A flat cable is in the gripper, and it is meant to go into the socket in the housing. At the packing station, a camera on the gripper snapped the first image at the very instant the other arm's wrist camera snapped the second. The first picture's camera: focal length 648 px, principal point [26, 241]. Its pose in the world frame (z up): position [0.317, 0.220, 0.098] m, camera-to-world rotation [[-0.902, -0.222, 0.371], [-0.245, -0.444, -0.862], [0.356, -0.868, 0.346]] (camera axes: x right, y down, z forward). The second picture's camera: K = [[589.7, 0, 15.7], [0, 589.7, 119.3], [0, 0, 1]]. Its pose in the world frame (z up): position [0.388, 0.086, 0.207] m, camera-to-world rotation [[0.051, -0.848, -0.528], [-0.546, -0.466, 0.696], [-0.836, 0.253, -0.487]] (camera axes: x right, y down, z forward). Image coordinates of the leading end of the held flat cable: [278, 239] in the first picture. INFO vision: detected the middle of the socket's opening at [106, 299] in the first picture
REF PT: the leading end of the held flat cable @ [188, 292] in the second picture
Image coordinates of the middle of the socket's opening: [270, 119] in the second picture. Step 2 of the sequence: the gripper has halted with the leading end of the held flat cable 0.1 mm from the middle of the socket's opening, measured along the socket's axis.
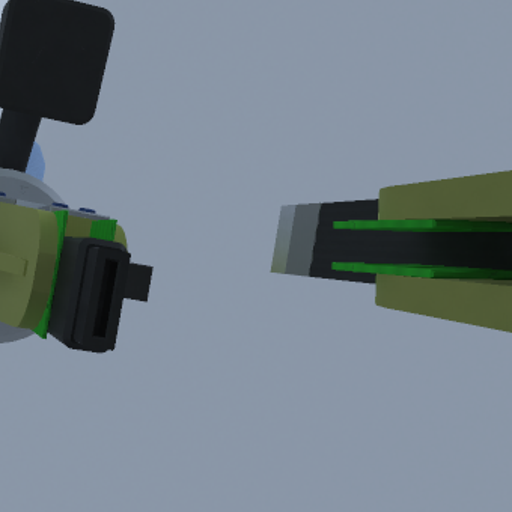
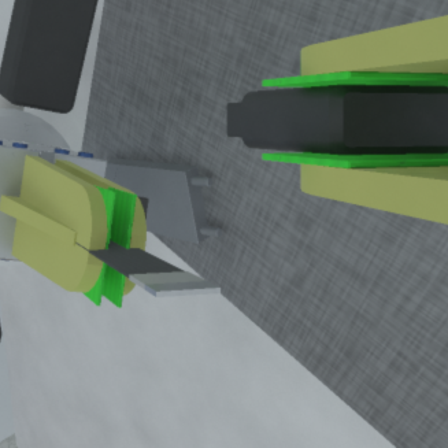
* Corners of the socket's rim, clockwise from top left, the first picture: [107, 260], [118, 262], [105, 338], [93, 336]
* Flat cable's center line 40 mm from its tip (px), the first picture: [506, 243]
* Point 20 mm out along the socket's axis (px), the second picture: [202, 119]
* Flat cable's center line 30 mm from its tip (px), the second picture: [113, 249]
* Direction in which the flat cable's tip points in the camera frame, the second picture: [0.22, 0.00, -0.98]
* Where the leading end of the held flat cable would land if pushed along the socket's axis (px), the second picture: [189, 292]
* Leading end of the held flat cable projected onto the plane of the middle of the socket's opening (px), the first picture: [277, 239]

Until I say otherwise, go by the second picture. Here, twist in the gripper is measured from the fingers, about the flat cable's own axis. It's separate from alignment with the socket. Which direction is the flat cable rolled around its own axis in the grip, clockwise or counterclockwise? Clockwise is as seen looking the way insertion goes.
Clockwise

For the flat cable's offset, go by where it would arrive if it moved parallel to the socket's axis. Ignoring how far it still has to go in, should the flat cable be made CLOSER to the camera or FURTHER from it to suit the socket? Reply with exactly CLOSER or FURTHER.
FURTHER

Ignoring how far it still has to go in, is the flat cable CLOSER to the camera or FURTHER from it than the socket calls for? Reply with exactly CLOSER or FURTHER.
CLOSER
